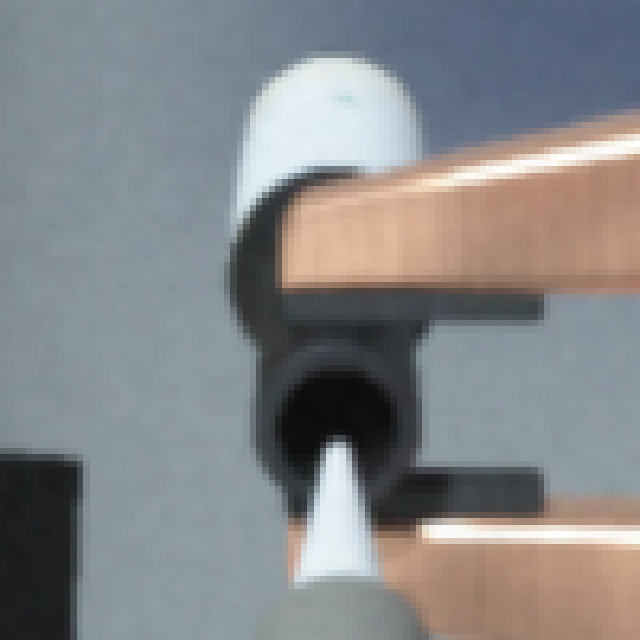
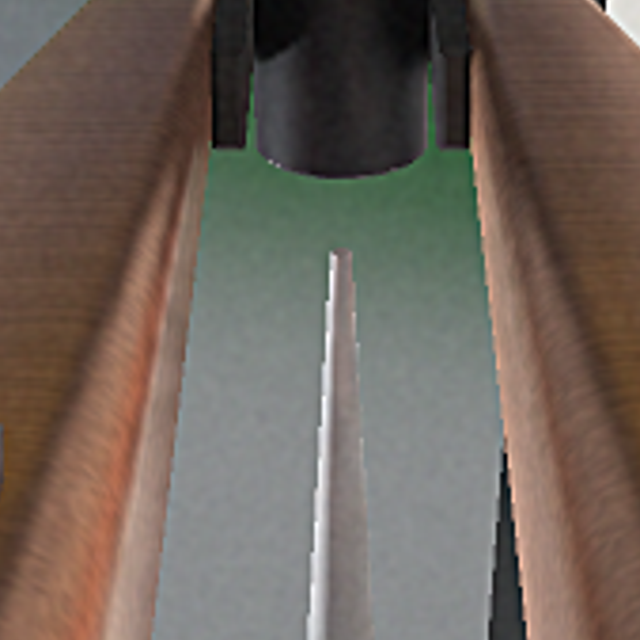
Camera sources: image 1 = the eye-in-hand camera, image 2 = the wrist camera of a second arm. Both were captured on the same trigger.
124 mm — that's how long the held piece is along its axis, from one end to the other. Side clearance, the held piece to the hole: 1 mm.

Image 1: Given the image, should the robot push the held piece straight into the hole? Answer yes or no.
Yes. It's lined up and straight, so guide it straight in.

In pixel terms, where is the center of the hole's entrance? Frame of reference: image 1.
(337, 428)

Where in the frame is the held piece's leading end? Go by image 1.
(338, 454)

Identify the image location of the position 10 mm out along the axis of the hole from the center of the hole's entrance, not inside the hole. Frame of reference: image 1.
(338, 459)

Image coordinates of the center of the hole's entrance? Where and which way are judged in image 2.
(341, 146)

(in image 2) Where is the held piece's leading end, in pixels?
(341, 252)

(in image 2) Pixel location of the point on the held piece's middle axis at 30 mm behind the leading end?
(341, 618)

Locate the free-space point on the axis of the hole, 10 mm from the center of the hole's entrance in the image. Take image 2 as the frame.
(341, 272)

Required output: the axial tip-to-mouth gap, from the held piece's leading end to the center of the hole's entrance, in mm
8.4 mm

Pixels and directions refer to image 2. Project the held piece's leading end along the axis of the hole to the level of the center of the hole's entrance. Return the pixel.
(341, 146)

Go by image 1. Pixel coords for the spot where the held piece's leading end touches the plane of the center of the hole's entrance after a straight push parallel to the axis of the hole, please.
(337, 428)
